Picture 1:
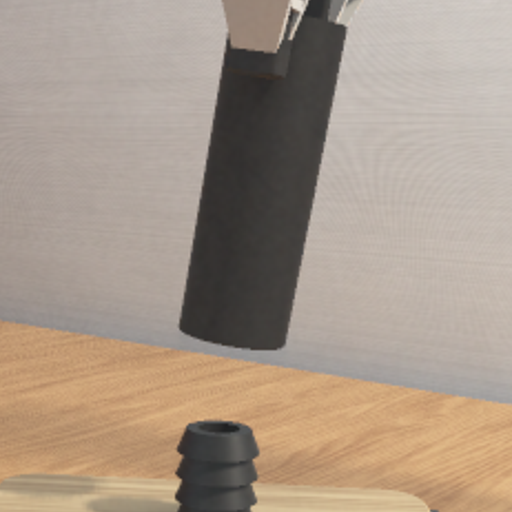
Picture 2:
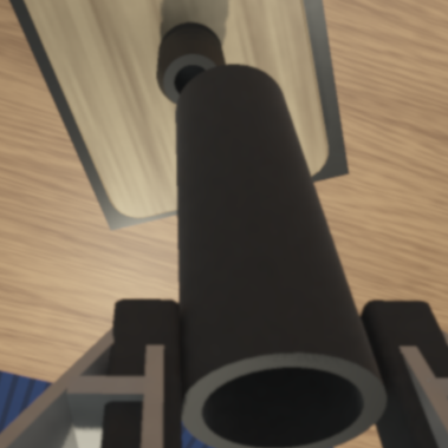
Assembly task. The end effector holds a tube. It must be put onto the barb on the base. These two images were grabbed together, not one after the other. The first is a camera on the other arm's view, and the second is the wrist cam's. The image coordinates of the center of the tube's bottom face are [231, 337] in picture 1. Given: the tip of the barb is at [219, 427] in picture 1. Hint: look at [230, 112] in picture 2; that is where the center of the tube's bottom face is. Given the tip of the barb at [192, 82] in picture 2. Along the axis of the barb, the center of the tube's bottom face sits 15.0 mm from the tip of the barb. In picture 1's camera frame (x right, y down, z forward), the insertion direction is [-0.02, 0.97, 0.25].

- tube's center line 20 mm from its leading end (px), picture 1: [252, 222]
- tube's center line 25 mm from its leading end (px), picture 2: [247, 211]
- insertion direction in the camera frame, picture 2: [0.02, -0.51, 0.86]
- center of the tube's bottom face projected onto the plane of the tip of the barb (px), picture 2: [223, 81]
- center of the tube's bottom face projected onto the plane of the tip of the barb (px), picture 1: [227, 420]

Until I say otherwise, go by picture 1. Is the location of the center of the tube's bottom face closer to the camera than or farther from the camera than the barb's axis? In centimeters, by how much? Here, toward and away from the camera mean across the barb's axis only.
0.6 cm farther

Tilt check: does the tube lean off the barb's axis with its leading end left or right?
left

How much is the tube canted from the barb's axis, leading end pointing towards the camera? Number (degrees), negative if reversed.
-1

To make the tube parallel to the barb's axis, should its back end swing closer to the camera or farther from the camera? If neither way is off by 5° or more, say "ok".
ok

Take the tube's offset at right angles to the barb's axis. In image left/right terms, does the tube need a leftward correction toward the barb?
Yes
